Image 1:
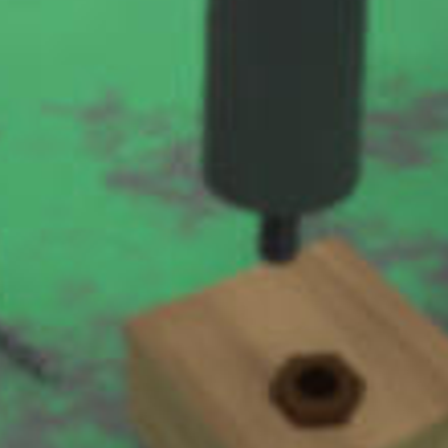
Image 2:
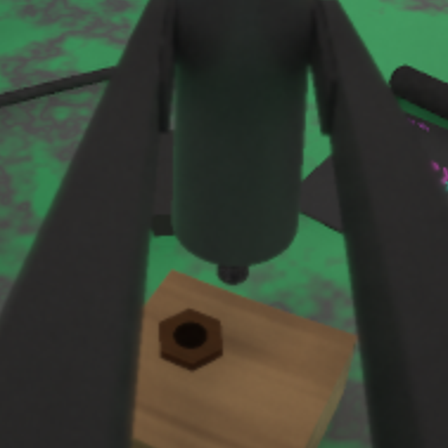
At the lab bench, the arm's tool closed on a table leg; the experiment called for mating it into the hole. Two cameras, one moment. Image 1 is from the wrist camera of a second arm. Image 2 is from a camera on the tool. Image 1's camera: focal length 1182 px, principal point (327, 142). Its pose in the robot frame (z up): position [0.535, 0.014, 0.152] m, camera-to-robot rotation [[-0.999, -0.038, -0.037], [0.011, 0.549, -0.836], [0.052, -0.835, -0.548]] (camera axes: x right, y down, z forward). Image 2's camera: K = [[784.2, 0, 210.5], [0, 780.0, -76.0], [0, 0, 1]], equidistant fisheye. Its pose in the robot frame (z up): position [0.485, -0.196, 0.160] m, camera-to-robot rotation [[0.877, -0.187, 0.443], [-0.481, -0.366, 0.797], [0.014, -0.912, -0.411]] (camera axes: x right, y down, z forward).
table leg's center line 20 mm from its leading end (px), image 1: (282, 134)
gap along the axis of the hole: 20.7 mm
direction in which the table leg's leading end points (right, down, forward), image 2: [-0.01, 0.91, 0.41]
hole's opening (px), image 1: (317, 382)
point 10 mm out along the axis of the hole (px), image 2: (190, 306)
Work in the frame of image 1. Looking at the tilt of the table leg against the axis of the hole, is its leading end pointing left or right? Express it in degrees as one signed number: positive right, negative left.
0
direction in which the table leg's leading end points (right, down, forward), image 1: [-0.05, 0.83, 0.55]
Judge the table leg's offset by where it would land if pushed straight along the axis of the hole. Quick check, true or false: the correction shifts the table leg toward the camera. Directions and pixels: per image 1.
True
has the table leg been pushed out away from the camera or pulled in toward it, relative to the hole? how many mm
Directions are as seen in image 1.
pushed out away from the camera, 4.0 mm
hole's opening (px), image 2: (190, 335)
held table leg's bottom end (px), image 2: (232, 273)
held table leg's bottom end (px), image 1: (277, 253)
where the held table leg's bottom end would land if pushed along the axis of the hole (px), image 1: (273, 361)
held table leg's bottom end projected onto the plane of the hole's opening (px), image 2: (229, 337)
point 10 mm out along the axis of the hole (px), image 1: (320, 332)
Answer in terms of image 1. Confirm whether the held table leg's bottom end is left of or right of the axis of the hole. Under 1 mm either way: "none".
left
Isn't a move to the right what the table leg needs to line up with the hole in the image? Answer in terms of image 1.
Yes
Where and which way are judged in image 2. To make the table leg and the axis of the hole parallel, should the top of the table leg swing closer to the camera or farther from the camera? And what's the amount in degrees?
0°
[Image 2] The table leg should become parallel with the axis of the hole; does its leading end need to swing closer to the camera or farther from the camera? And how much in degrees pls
0°
